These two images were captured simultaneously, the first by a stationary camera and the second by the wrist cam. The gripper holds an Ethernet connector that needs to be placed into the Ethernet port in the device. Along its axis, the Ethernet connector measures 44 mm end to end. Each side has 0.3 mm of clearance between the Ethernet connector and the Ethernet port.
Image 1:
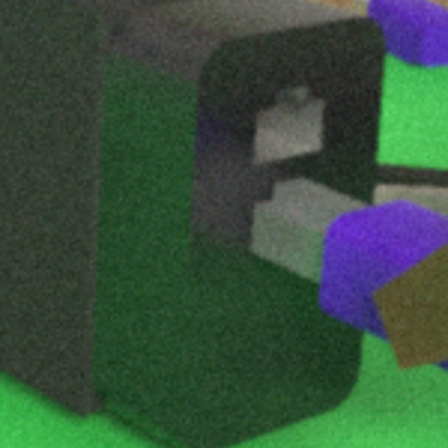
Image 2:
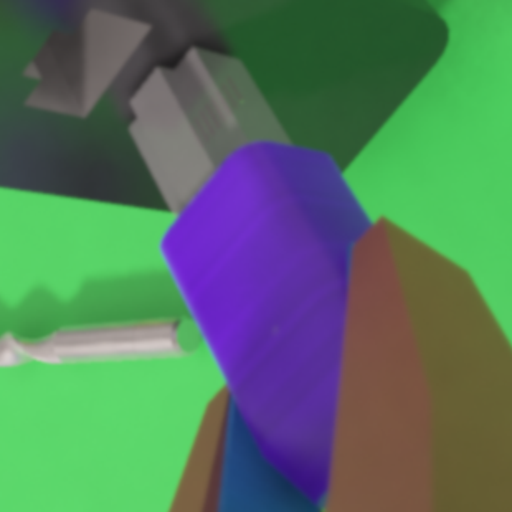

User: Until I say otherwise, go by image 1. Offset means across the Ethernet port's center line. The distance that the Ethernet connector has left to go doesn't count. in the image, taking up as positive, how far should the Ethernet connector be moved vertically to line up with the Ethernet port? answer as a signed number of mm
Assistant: +11.2 mm

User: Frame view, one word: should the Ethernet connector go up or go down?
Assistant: up

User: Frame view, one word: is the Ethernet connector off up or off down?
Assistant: down

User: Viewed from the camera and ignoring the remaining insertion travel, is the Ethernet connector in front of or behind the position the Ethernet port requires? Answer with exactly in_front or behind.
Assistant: behind
